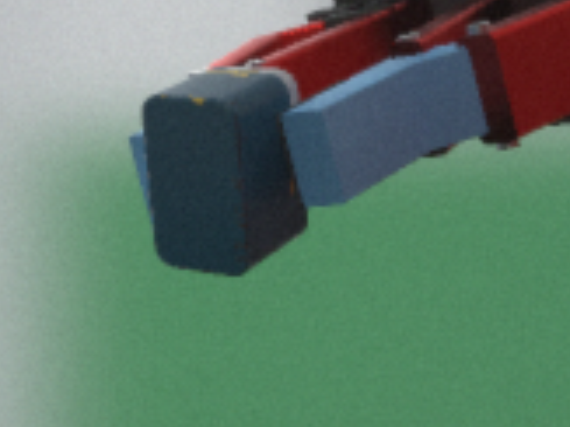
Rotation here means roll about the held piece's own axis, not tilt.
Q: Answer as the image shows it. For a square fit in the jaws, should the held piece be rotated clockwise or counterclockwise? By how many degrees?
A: 11.5 degrees counterclockwise
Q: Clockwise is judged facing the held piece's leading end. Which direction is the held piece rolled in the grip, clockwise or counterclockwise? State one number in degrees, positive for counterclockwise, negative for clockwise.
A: -11.5
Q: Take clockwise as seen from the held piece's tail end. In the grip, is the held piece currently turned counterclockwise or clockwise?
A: counterclockwise
